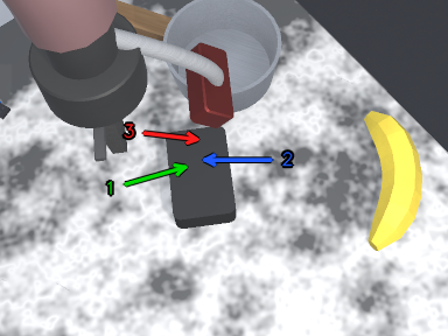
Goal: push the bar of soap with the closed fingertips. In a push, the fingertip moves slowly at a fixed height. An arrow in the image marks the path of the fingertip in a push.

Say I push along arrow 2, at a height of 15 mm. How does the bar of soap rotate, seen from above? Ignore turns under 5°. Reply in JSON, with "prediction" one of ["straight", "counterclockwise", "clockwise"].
{"prediction": "counterclockwise"}

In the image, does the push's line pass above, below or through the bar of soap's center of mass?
Above it

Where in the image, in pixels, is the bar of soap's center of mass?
[200, 176]

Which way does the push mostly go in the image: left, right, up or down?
left
